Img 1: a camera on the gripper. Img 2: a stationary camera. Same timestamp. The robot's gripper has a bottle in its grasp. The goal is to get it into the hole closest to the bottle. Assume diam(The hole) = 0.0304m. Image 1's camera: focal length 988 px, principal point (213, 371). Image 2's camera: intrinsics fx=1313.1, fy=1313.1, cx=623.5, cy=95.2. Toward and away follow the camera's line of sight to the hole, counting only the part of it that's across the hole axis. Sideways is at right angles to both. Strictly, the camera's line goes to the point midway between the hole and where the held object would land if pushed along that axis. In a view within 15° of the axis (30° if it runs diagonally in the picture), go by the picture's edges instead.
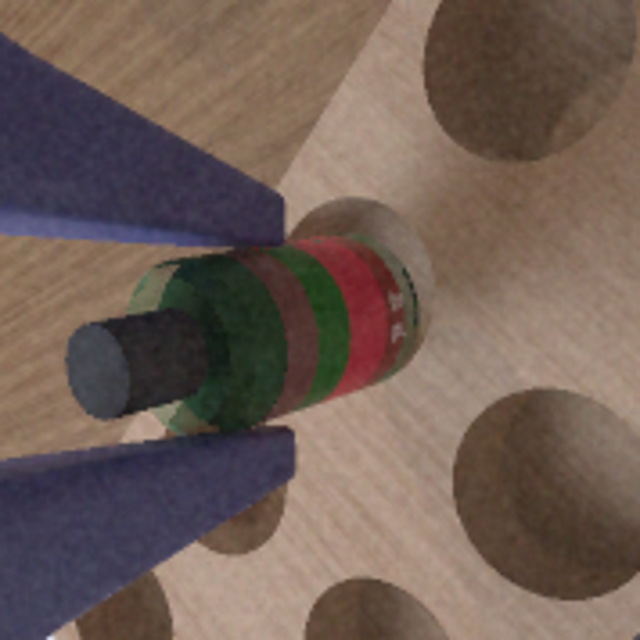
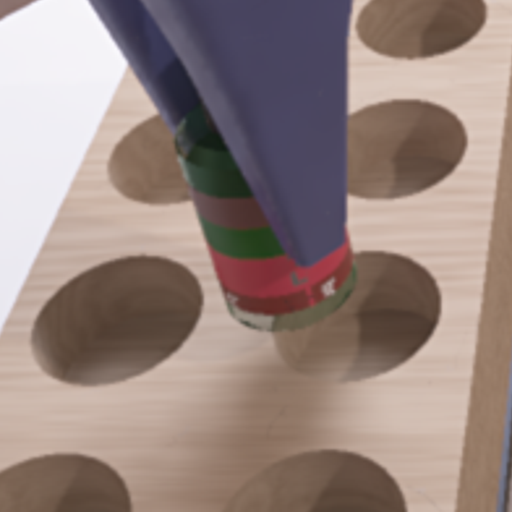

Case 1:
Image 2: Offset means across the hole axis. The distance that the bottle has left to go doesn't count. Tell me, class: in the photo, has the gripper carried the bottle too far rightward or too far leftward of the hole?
It has carried it too far leftward.

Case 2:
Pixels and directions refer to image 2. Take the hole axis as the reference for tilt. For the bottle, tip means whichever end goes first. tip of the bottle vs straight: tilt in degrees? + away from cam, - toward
-6°

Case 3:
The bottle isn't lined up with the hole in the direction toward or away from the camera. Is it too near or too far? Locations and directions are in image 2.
Too near

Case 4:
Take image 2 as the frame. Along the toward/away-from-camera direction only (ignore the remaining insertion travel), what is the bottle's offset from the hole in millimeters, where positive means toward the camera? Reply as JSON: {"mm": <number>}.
{"mm": 1.0}
